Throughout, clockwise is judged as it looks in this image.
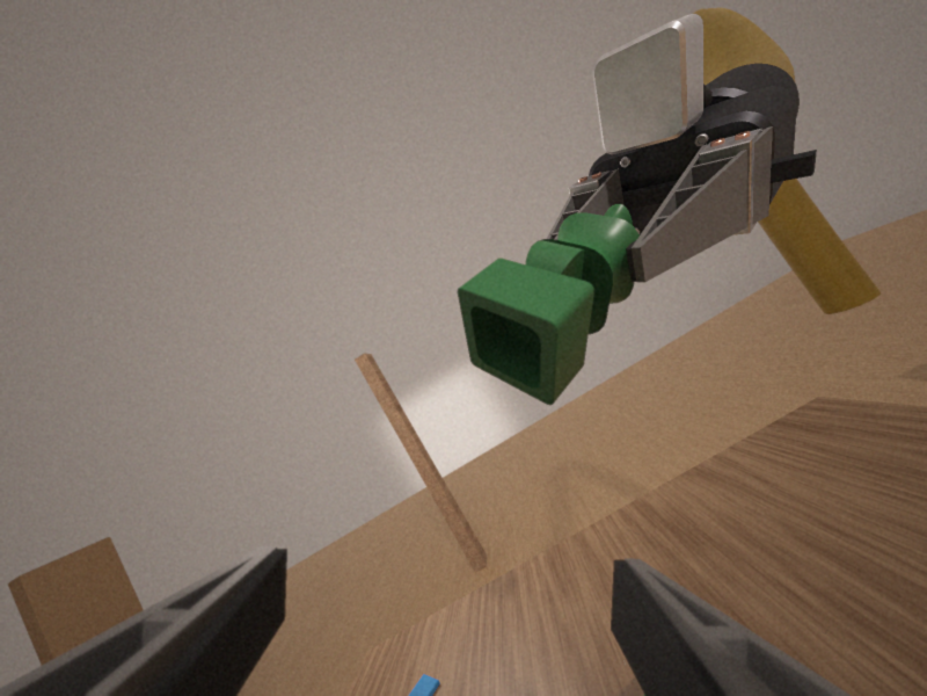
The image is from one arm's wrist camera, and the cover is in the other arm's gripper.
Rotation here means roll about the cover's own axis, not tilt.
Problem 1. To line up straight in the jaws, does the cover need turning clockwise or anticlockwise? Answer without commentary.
Anticlockwise
